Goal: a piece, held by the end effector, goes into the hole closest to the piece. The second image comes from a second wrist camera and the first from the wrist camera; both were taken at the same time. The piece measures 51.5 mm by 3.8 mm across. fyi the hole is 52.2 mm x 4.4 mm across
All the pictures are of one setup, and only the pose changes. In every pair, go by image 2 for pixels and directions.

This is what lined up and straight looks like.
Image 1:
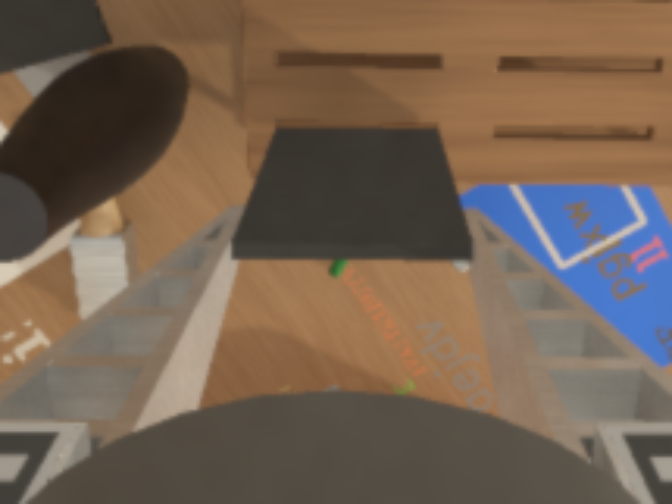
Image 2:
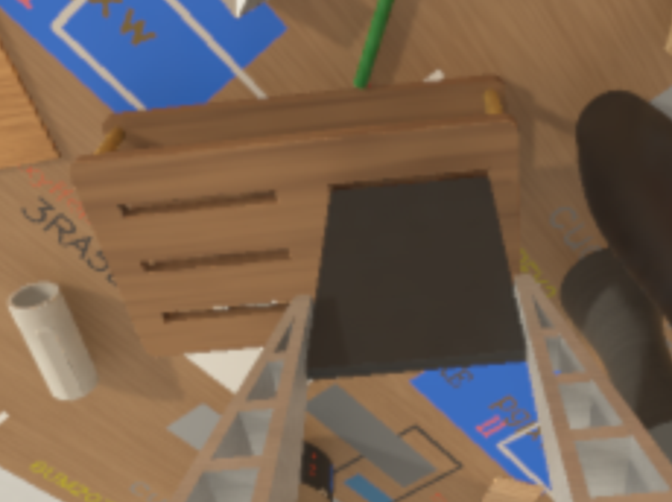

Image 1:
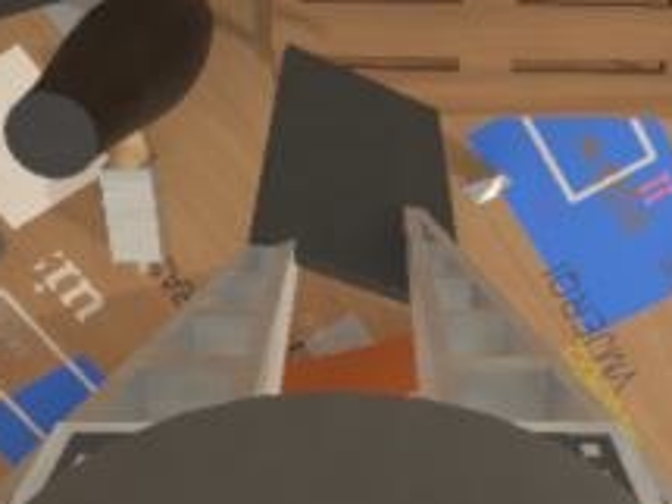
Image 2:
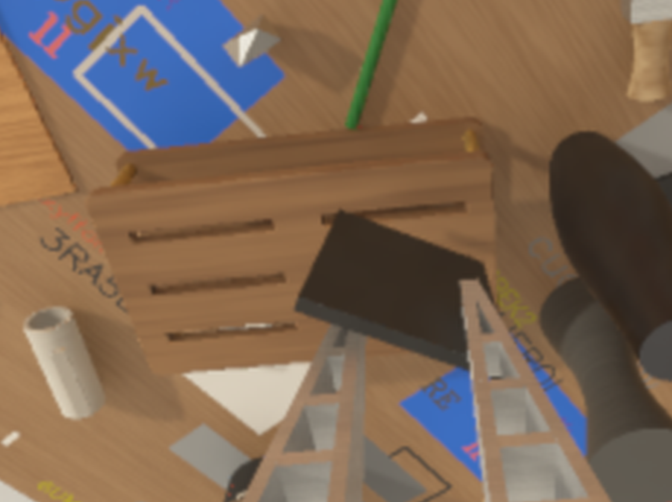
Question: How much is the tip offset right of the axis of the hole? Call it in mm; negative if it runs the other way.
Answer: 6

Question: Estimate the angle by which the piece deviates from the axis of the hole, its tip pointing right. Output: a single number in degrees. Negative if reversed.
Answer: 2

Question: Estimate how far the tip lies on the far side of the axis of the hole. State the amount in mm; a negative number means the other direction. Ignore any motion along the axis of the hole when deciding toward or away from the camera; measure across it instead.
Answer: -1

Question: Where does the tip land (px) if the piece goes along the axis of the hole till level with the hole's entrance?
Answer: (409, 212)
